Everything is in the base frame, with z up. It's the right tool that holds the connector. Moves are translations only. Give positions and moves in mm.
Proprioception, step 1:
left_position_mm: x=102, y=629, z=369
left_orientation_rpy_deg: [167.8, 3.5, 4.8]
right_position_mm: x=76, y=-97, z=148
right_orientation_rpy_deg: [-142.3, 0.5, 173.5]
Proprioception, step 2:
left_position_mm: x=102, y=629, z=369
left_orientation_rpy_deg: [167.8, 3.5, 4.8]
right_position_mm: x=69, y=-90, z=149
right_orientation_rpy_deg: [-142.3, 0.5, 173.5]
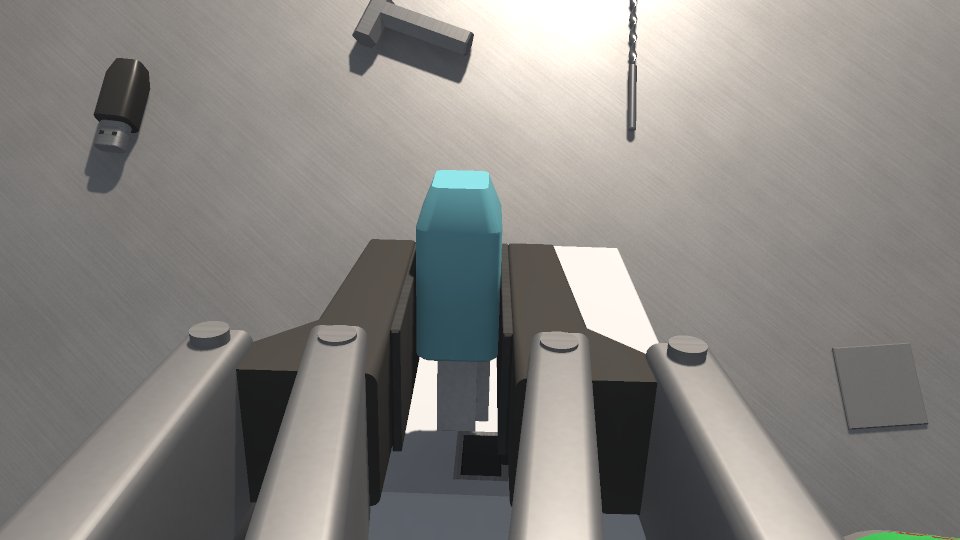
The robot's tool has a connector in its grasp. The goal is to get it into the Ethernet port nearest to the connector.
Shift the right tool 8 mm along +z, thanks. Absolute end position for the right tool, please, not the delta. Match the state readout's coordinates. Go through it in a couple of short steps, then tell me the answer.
Now at x=69, y=-90, z=149
Move by x=0, y=0, z=8
x: 69 + 0 = 69
y: -90 + 0 = -90
z: 149 + 8 = 157
So: x=69, y=-90, z=157
